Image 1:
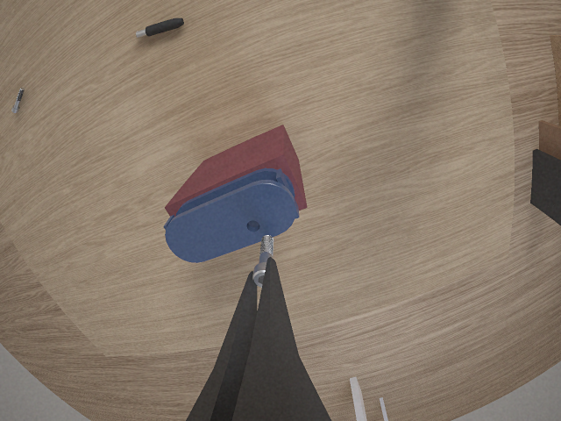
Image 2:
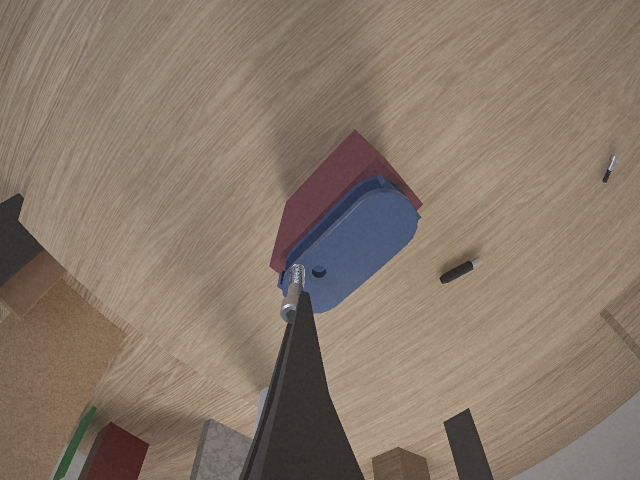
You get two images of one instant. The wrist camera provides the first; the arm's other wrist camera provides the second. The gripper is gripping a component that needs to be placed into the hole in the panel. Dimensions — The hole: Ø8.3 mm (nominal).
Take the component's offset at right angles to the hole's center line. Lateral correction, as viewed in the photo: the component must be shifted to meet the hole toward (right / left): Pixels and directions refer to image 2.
Right

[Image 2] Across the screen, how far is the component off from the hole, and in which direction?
12 mm to the left

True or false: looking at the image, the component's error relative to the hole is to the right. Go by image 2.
False

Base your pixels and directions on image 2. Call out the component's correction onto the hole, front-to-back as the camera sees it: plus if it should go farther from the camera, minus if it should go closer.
+3 mm
